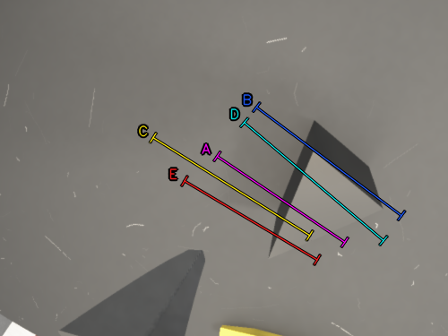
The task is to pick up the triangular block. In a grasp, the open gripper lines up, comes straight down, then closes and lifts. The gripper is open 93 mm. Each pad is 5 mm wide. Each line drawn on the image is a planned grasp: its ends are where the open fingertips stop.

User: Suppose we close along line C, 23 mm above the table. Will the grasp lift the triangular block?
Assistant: Yes.
